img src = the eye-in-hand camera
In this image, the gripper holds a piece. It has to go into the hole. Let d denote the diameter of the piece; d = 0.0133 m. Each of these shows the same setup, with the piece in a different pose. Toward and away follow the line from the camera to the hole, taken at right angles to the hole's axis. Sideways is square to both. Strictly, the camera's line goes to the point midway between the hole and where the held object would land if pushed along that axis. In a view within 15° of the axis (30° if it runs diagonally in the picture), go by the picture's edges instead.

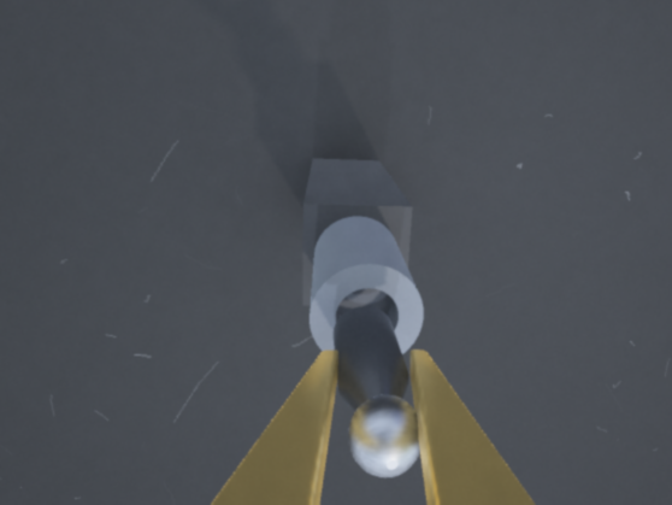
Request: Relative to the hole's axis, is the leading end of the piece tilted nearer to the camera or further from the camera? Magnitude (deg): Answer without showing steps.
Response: nearer, 3°
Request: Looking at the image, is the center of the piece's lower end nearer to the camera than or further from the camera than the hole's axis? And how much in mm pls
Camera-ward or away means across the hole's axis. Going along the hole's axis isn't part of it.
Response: further, 0.8 mm
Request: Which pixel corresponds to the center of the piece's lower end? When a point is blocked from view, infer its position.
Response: [362, 331]

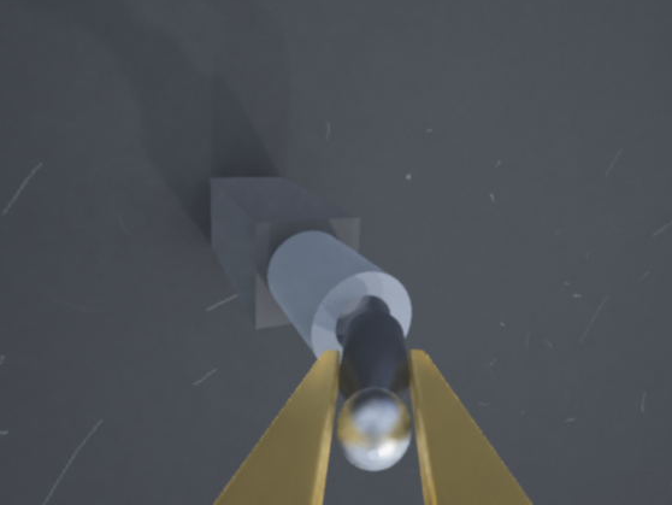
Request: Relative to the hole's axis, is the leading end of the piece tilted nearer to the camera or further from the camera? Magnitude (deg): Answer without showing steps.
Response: further, 19°
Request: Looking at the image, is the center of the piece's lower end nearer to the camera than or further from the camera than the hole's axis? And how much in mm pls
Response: nearer, 1.6 mm
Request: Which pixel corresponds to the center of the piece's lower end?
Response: [374, 337]

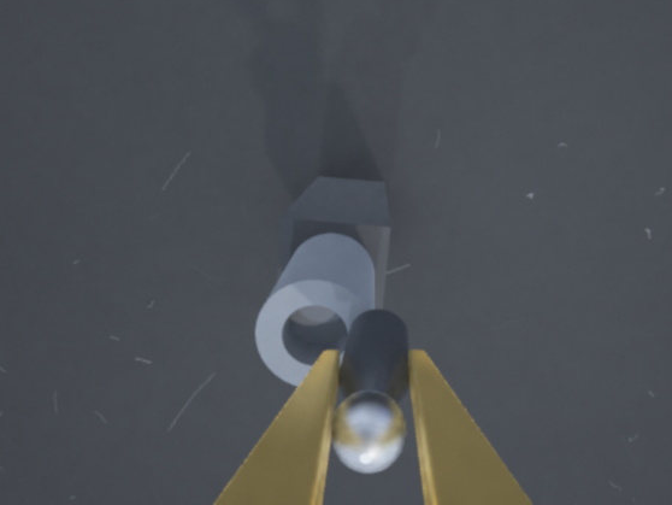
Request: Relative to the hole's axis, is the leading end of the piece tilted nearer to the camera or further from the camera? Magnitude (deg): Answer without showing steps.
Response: nearer, 2°
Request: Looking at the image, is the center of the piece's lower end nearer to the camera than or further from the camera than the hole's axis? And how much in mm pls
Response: nearer, 2.2 mm
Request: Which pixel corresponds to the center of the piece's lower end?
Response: [378, 335]

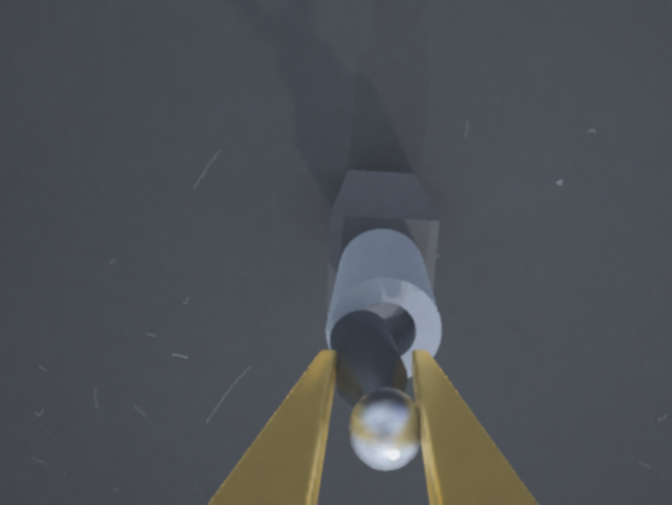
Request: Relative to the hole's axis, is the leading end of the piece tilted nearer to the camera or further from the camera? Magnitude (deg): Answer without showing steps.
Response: further, 1°
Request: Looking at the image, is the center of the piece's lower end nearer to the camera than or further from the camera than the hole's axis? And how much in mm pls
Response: nearer, 0.2 mm
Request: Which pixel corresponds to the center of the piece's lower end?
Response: [359, 337]

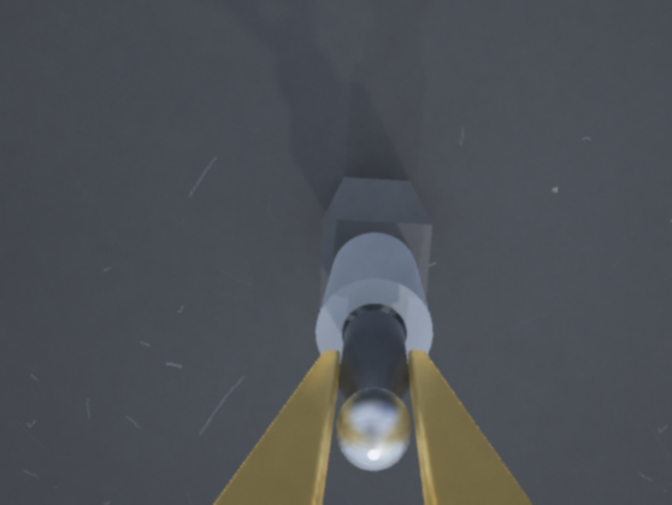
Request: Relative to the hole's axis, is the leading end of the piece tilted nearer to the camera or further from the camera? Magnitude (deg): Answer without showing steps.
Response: 0°
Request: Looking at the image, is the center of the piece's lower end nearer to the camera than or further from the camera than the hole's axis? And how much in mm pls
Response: 0.0 mm
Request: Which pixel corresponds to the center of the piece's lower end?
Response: [374, 337]

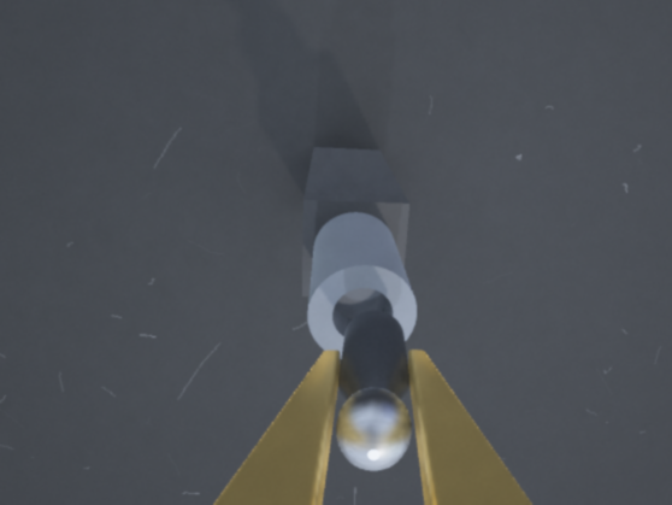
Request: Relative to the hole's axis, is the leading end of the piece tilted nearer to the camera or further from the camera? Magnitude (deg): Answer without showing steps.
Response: further, 7°
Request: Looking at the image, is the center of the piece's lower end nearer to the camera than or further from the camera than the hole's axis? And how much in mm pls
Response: further, 0.3 mm
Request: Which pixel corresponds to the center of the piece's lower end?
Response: [374, 337]

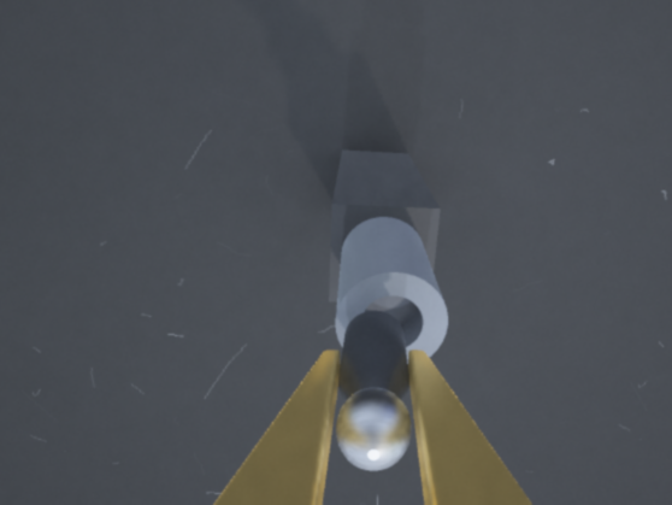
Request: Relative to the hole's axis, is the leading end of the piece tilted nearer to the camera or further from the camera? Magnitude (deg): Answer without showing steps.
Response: further, 6°
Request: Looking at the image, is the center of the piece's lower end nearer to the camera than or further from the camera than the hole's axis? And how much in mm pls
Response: nearer, 0.4 mm
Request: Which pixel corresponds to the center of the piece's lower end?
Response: [374, 337]

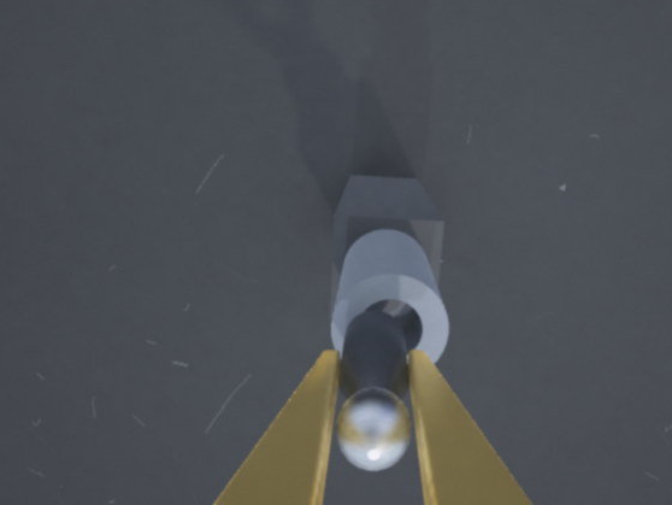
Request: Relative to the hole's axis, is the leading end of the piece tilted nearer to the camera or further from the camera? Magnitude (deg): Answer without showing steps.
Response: 0°
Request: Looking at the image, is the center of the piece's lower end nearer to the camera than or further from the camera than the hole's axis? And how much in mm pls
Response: further, 1.1 mm
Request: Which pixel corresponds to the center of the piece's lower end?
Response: [374, 337]
